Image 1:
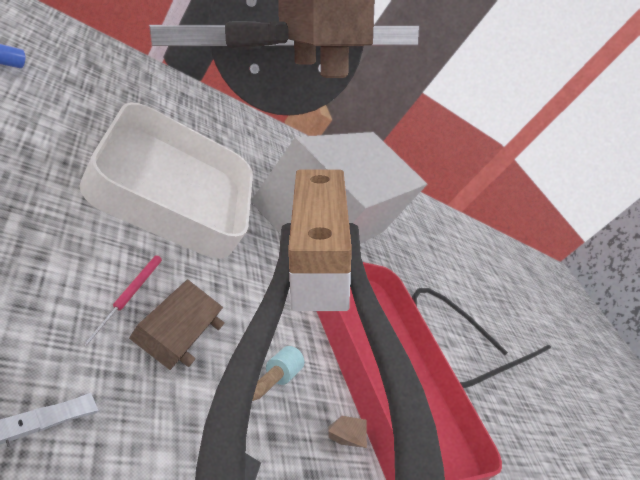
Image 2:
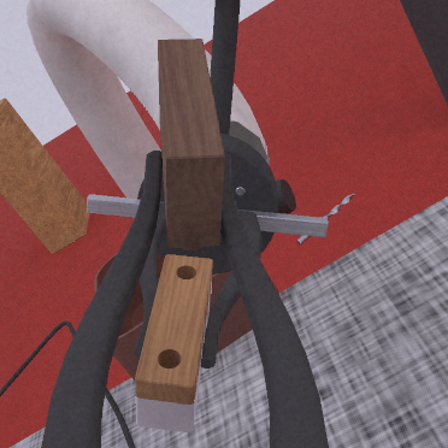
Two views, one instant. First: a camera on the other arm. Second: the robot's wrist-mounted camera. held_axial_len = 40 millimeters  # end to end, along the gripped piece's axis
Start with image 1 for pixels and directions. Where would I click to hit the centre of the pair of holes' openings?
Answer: [319, 203]

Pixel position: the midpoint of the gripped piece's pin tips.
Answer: [317, 69]

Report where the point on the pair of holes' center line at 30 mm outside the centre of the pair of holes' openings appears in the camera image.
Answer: [319, 119]

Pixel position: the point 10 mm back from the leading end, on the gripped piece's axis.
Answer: [317, 32]

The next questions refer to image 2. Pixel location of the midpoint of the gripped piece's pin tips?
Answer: [185, 195]

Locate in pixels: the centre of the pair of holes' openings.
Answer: [178, 312]

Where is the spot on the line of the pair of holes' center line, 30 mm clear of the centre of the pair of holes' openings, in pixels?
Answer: [180, 246]

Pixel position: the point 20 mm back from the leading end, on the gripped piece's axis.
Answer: [186, 146]

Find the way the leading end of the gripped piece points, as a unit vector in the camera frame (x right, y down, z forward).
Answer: [-0.03, 0.77, 0.64]

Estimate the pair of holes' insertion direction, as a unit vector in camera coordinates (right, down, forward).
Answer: [-0.05, 0.84, 0.53]

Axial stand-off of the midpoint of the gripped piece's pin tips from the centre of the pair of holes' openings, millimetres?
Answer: 46.6 mm

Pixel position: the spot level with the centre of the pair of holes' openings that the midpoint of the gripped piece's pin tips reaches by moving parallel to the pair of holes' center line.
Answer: [182, 300]

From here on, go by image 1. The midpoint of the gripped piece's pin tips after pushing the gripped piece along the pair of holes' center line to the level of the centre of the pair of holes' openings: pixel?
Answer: [318, 211]

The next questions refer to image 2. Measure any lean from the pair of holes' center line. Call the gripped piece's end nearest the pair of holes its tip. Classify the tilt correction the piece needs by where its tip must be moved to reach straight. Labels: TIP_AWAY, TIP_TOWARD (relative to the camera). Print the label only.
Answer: TIP_TOWARD

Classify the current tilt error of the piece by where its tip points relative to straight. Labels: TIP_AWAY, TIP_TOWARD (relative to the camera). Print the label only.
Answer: TIP_AWAY

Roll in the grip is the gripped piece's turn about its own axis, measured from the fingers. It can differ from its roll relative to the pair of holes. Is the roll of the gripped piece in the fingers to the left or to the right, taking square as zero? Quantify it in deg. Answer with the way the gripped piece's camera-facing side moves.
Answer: Right, 5°

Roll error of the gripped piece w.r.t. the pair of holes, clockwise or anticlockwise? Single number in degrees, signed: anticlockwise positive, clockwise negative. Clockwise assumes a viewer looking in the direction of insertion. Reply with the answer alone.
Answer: 12

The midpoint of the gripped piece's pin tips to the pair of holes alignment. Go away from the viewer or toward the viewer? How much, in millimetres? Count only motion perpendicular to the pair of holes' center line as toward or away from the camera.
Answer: Toward, 5.4 mm

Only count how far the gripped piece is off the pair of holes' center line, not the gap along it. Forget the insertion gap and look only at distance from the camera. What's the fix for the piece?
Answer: Move it toward the camera.

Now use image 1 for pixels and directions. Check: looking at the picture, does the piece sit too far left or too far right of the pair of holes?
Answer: Too far left

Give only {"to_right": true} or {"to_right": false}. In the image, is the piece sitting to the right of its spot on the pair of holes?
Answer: {"to_right": false}
